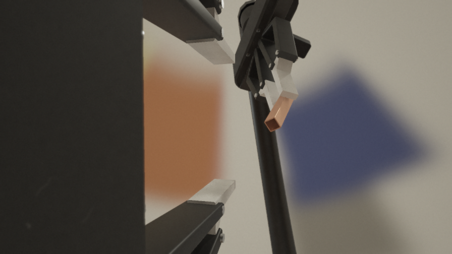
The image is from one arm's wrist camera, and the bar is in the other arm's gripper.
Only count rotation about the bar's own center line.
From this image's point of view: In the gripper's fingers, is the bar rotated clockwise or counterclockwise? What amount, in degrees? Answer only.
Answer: clockwise, 31°
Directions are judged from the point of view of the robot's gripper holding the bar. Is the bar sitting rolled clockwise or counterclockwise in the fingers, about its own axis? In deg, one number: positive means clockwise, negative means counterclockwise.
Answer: -31
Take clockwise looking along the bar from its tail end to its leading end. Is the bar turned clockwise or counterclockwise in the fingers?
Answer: counterclockwise
